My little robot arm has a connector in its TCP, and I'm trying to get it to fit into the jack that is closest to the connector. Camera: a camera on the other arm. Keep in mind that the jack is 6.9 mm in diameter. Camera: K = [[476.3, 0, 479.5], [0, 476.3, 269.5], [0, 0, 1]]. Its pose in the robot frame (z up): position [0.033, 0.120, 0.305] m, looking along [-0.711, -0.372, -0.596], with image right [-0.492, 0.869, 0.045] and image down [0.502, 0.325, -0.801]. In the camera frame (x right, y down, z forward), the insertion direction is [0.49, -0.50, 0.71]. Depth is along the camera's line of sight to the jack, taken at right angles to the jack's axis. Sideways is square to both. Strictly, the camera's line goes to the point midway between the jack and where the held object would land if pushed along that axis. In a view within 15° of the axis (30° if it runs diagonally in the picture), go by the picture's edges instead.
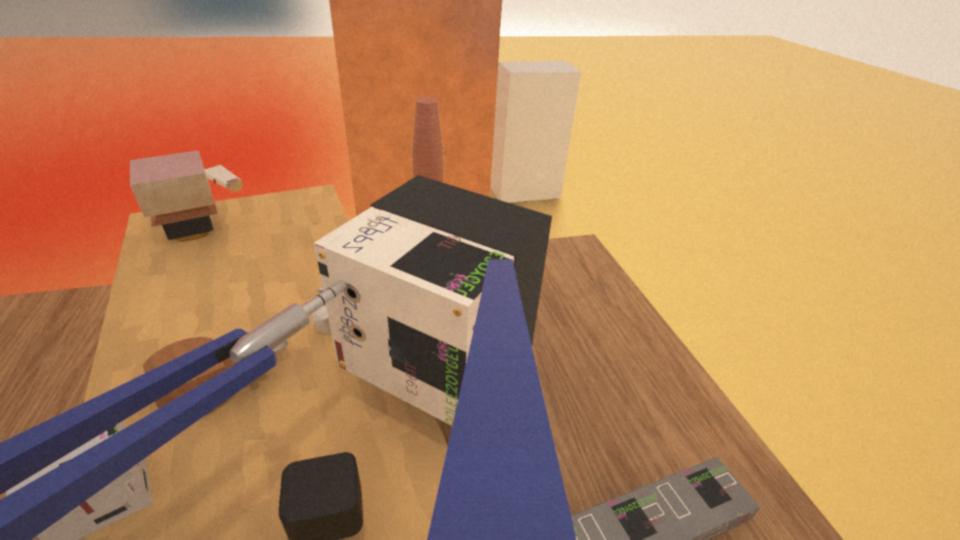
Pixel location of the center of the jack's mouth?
(351, 293)
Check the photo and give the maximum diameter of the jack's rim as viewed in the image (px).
13 px
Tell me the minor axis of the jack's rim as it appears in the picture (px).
7 px
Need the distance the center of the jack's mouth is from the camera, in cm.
27.1 cm
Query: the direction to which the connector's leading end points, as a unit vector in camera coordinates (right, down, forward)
[0.52, -0.48, 0.71]
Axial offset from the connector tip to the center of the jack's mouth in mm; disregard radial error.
1 mm
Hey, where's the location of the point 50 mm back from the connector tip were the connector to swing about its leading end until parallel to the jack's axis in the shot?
(269, 339)
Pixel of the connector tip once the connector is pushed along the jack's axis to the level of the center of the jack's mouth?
(344, 283)
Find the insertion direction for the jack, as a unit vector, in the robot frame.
[-1.00, 0.00, 0.00]
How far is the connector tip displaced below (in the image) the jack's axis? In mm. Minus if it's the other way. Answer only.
-7
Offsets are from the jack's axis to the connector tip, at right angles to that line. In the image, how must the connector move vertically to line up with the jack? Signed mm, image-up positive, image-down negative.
-7 mm
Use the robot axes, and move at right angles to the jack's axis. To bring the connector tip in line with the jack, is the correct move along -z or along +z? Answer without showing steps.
-z
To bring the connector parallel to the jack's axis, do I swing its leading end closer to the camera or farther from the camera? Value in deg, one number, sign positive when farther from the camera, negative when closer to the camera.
0
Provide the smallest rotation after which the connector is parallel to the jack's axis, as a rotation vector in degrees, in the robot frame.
[0, 1, 2]
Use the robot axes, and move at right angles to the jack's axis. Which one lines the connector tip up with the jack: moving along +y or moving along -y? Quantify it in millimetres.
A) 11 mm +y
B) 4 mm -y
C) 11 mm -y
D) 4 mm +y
D
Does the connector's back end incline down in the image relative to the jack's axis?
No
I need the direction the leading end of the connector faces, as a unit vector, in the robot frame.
[-1.00, 0.03, -0.02]
